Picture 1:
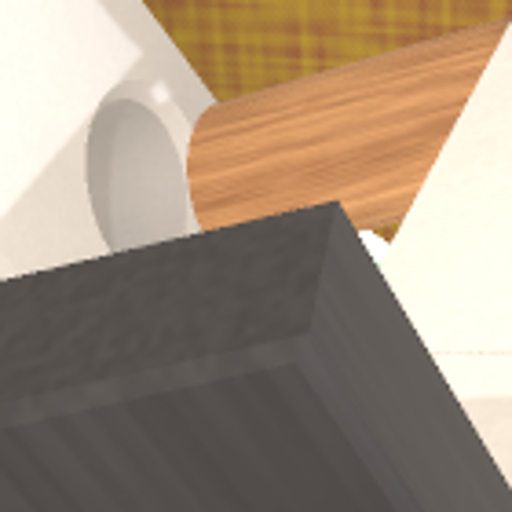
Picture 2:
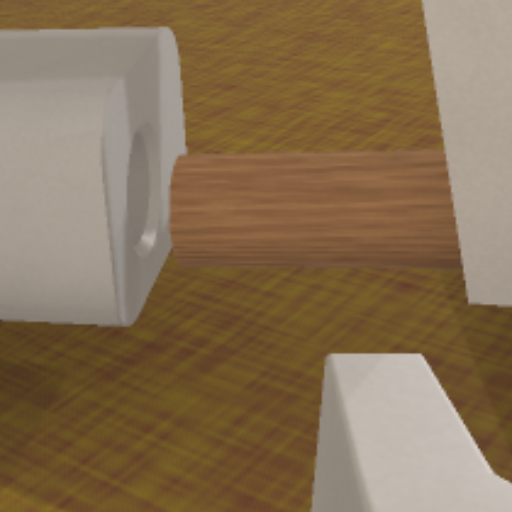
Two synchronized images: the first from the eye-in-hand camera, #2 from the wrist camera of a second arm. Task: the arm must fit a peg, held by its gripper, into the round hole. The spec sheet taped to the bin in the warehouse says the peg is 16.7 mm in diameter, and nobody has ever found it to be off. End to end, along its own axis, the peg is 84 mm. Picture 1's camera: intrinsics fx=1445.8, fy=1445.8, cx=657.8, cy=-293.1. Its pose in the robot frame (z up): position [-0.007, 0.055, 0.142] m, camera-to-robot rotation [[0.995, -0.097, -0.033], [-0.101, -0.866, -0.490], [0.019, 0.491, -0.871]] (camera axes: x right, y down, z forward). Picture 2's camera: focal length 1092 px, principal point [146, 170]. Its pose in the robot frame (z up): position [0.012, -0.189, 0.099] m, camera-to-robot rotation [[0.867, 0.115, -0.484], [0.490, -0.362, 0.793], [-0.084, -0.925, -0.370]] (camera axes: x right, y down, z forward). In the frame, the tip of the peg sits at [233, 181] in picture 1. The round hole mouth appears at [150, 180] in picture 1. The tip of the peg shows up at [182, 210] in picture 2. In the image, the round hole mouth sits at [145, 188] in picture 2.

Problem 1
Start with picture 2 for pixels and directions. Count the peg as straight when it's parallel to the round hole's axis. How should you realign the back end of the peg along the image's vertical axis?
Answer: Tilt it down
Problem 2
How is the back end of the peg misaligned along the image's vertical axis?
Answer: Tilted up
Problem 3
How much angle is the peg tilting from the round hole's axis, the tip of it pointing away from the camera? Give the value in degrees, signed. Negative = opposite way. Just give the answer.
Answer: +1
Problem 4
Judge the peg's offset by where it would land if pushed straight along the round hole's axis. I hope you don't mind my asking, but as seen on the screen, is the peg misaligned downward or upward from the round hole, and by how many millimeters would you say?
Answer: Downward, 3 mm
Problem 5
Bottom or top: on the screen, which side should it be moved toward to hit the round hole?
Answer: top
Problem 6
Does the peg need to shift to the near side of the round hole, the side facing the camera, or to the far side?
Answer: far
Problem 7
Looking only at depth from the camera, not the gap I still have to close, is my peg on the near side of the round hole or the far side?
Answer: It's on the near side.
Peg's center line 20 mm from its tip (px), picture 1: [403, 133]
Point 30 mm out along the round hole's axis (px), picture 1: [410, 98]
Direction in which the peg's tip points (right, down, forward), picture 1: [-0.93, 0.31, 0.19]
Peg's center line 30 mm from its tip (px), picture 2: [387, 209]
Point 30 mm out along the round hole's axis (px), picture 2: [341, 192]
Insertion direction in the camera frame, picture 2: [-0.97, -0.01, 0.25]
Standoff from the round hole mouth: 7 mm
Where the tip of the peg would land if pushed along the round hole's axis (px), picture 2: [138, 209]
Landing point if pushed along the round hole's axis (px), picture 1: [177, 199]
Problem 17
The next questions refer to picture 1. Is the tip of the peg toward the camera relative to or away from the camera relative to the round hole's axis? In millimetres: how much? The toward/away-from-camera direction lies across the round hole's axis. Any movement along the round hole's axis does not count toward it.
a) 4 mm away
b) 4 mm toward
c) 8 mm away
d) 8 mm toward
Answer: a
